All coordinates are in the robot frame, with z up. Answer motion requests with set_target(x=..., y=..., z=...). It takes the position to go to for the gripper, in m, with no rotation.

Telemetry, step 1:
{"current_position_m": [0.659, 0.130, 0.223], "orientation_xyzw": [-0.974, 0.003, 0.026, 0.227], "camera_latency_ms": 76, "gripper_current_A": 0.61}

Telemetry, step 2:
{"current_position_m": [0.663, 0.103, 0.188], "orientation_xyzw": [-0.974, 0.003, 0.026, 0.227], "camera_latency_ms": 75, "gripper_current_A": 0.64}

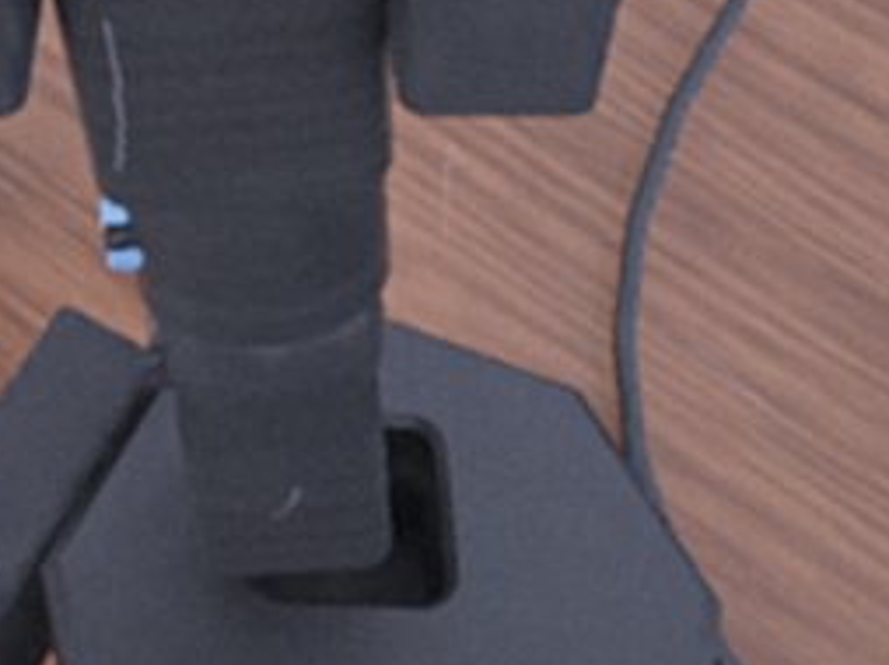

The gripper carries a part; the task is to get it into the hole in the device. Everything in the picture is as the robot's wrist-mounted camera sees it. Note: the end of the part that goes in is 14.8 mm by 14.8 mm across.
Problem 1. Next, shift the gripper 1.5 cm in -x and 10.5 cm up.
set_target(x=0.648, y=0.103, z=0.293)
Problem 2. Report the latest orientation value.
[-0.974, 0.003, 0.026, 0.227]
